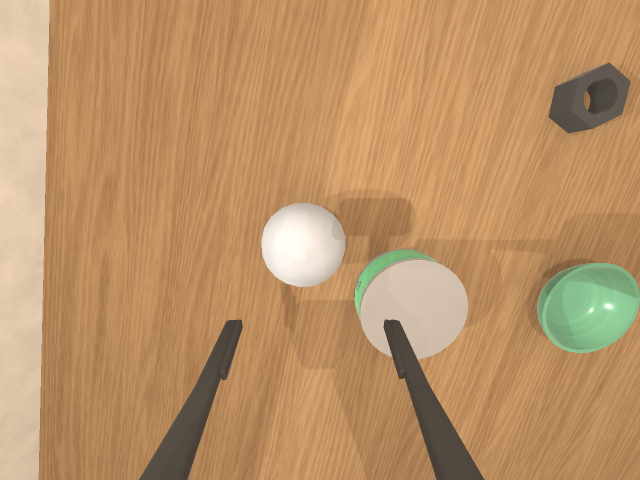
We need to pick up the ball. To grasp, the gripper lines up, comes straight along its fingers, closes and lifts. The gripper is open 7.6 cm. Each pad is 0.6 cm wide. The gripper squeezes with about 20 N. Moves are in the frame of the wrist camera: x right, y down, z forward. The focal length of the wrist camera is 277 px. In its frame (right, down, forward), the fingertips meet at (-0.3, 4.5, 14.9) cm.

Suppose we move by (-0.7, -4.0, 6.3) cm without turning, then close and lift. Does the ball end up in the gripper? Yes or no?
Yes
